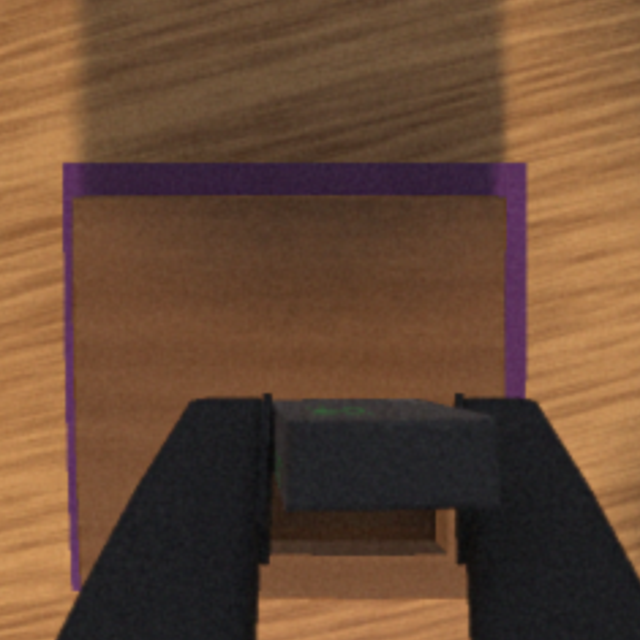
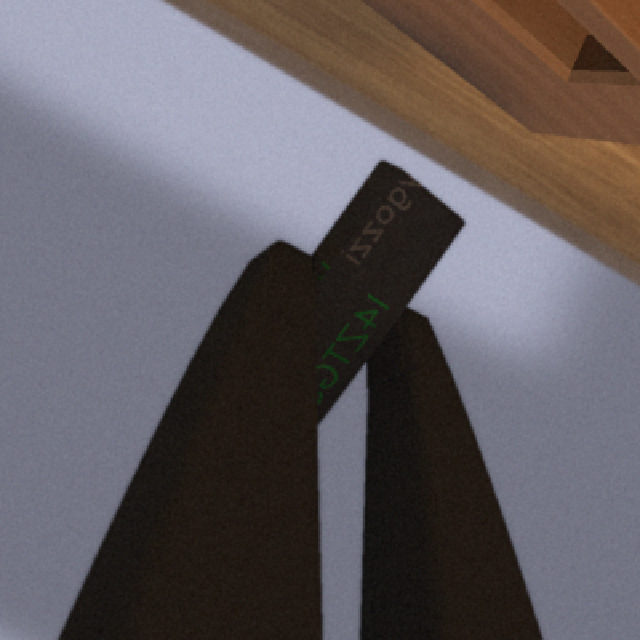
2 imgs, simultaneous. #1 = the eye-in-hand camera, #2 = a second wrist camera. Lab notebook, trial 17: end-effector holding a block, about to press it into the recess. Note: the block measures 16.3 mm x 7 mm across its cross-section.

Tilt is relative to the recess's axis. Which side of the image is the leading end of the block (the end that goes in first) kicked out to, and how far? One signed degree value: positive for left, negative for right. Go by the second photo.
-9°

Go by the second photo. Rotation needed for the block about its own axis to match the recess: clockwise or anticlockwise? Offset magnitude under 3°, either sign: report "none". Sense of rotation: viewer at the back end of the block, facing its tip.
none

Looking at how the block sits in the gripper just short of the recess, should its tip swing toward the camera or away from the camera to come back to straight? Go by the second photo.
Its tip should swing 3° away from the camera.

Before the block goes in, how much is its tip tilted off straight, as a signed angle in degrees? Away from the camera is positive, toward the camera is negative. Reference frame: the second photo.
-3°

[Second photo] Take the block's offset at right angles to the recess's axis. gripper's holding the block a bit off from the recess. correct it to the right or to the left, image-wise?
to the right

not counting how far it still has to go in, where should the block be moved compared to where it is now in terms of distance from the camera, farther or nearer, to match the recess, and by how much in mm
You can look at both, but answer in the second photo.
nearer, 11.2 mm

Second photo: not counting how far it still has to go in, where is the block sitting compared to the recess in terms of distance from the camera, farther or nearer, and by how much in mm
farther, 11.2 mm
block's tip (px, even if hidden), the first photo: (343, 429)
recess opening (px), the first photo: (347, 492)
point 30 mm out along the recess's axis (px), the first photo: (344, 553)
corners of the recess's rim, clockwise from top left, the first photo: (257, 438), (437, 439), (436, 544), (258, 543)
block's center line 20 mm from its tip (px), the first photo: (359, 441)
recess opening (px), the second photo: (555, 39)
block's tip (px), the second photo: (424, 189)
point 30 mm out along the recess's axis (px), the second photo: (474, 210)
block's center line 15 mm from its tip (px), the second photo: (370, 265)
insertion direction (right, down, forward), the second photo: [0.46, -0.87, 0.17]
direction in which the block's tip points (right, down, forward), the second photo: [0.59, -0.80, 0.10]
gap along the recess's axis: 28.7 mm
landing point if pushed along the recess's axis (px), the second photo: (498, 40)
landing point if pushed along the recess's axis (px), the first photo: (346, 390)

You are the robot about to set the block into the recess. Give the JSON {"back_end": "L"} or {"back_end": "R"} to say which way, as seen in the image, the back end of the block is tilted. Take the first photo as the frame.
{"back_end": "R"}

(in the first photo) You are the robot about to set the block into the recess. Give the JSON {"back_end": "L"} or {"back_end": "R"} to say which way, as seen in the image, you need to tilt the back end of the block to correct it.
{"back_end": "L"}

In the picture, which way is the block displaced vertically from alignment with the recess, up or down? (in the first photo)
Up
